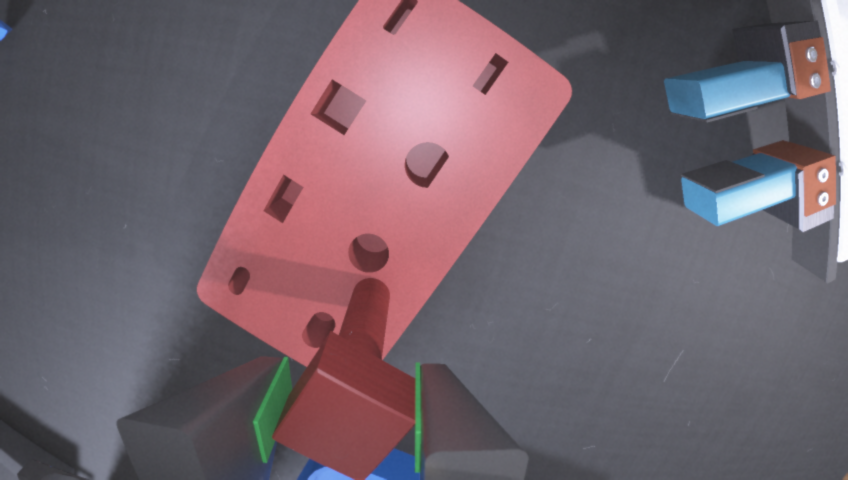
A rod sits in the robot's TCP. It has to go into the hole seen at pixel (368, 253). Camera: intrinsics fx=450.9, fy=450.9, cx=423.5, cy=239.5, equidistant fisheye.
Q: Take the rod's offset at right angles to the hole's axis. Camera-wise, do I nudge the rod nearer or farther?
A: nearer
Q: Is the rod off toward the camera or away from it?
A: away
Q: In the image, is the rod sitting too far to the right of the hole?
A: Yes
